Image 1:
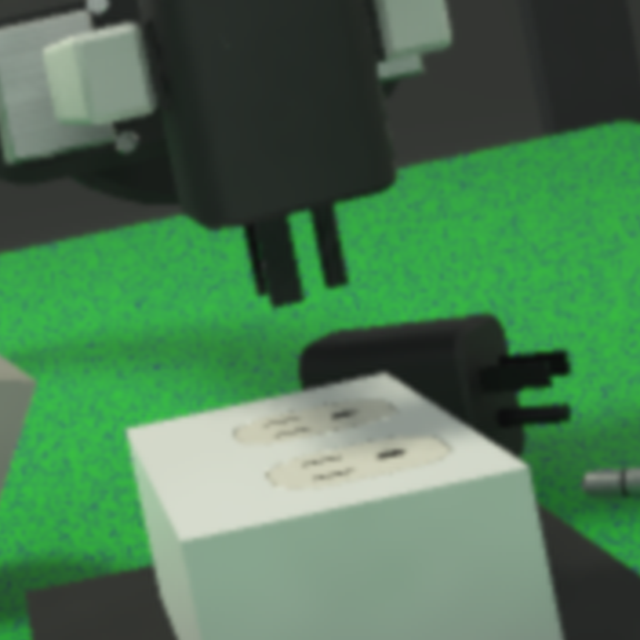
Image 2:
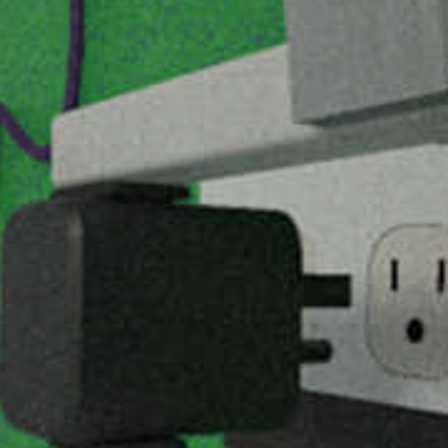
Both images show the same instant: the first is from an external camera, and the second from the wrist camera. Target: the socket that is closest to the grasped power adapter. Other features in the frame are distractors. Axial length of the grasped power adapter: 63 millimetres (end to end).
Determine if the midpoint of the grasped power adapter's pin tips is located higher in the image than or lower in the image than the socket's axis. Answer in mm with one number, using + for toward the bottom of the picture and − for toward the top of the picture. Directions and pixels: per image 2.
3.2
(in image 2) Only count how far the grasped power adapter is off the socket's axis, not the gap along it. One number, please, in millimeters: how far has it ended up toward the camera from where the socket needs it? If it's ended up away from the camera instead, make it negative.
-2.6 mm
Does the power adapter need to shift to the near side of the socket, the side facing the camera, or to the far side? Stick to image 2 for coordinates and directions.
near
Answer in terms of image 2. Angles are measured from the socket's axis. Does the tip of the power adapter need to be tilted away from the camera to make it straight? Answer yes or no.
yes
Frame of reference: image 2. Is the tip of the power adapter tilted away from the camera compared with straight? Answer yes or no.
no
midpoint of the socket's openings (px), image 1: (313,421)
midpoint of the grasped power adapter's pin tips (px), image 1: (306,292)
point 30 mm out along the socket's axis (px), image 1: (281,267)
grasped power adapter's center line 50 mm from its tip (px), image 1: (255,32)
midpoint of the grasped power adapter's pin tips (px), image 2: (327,319)
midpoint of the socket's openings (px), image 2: (416,301)
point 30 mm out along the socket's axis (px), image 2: (318,302)
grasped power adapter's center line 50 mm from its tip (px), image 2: (101,319)
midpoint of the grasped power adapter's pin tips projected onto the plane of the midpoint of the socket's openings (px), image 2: (407,317)
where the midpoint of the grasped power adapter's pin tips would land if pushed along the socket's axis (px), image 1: (332,419)
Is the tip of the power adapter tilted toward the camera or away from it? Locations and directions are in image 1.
away
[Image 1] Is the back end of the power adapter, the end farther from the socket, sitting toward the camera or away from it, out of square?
Toward the camera
